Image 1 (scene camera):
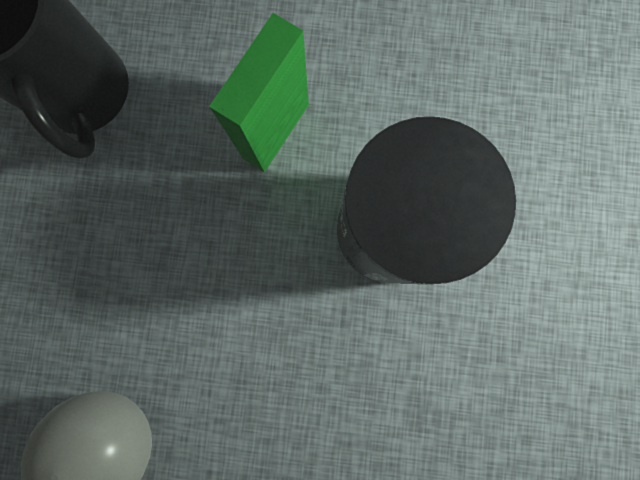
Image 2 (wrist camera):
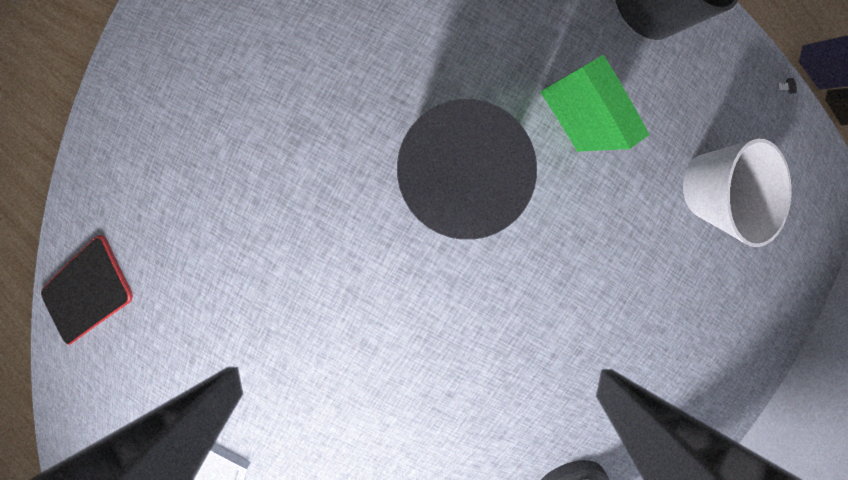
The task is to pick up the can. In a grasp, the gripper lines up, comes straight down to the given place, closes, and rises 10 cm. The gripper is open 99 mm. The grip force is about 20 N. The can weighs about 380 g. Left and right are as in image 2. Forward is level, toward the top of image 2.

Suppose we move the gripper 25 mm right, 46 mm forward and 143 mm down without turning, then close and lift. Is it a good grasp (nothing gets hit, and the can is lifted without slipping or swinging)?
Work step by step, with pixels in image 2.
Open fingertips: [378, 184] and [545, 187]
Their height above the table: 84 mm
Way in: clear.
The fingers overlap it by 26 mm from their tips.
Width at the pads: 73 mm
Once gripped, the pads press on it head-on.
Weight: about 380 g
Center of mass: [458, 168], 10 mm horizontally from the middle of where it's gripped
The pads can hold that.
Answer: Yes
